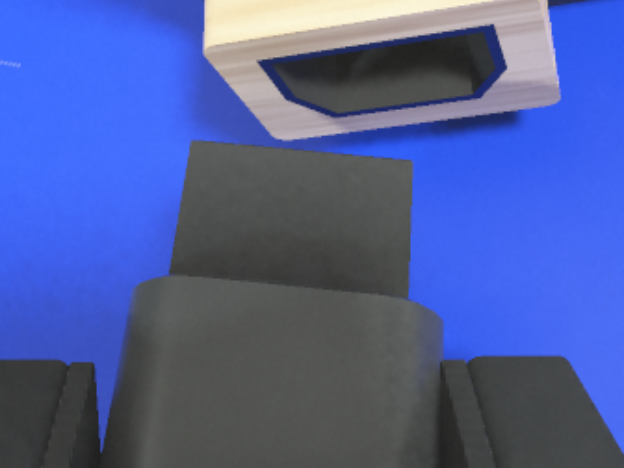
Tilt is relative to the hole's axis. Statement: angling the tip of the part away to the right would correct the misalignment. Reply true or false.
false
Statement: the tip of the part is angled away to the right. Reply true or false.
true
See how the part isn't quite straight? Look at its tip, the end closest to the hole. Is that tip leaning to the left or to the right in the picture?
Right
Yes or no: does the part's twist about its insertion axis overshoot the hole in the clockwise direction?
Yes
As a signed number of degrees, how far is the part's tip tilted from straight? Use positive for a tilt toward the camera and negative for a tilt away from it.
-8°
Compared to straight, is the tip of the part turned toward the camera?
No
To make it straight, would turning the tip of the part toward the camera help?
Yes
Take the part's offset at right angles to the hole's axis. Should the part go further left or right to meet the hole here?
right
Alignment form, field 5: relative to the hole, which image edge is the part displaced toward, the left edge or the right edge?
Left edge
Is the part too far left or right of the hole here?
left
